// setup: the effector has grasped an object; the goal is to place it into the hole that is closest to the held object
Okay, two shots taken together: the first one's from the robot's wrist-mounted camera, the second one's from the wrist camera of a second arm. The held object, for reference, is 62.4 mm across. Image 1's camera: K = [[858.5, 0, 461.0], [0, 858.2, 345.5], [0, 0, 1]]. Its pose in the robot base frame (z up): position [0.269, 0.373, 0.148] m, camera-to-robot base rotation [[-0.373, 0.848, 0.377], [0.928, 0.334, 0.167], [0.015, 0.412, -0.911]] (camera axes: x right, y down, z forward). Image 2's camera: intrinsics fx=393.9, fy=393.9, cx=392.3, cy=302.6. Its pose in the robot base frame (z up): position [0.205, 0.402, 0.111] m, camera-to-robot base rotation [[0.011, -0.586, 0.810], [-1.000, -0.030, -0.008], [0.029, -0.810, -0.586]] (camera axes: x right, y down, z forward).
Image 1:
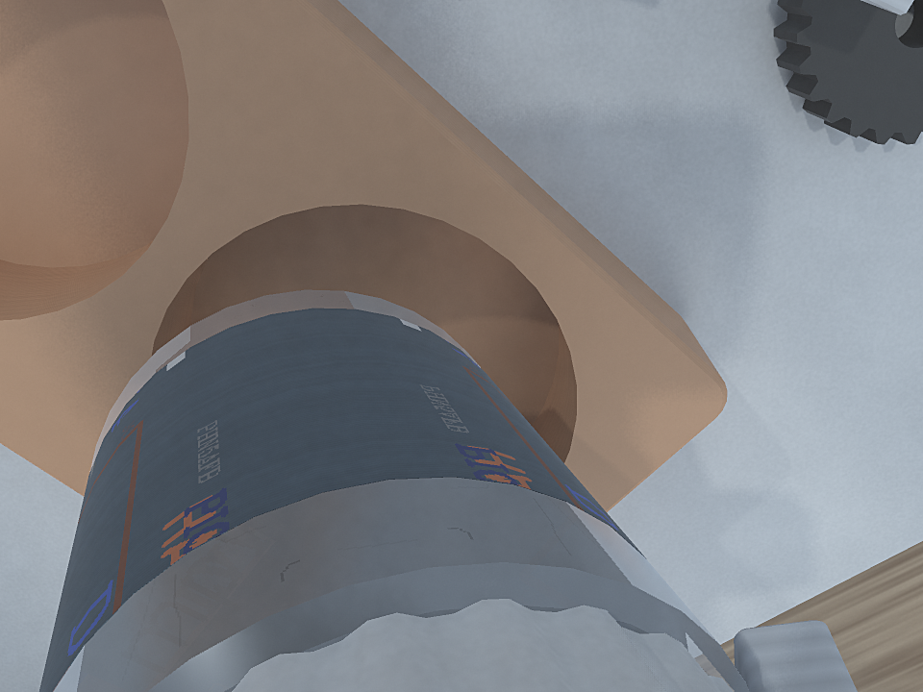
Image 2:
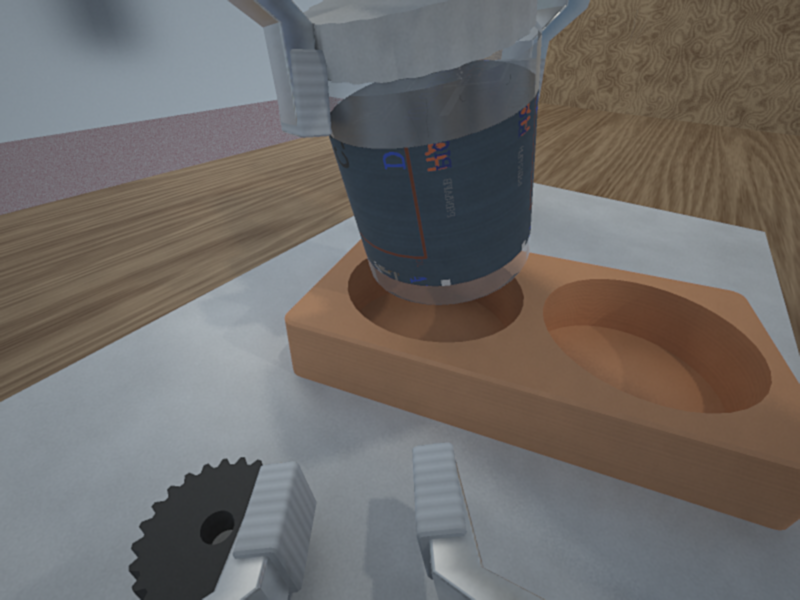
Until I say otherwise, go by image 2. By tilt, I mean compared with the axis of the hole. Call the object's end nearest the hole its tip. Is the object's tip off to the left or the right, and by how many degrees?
The right, 11°
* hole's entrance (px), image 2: [434, 284]
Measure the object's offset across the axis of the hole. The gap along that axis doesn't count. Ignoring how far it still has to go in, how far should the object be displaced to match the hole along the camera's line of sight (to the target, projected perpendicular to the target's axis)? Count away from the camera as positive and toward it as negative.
-9.3 mm
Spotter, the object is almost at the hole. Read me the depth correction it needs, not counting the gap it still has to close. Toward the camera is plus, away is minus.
+9.3 mm
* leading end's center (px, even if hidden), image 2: [447, 251]
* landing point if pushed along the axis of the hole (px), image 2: [444, 273]
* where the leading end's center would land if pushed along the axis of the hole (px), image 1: [320, 446]
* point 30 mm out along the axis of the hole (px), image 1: [344, 524]
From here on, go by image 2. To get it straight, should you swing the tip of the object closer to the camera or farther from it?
closer
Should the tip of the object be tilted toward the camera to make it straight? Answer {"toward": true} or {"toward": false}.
{"toward": true}
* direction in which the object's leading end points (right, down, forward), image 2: [0.20, 0.69, 0.70]
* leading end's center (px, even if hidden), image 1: [311, 481]
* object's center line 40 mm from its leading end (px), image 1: [356, 651]
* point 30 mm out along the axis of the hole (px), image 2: [442, 213]
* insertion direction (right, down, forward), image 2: [-0.03, 0.81, 0.59]
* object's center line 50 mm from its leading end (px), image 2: [430, 126]
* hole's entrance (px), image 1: [364, 412]
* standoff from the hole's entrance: 10.4 mm
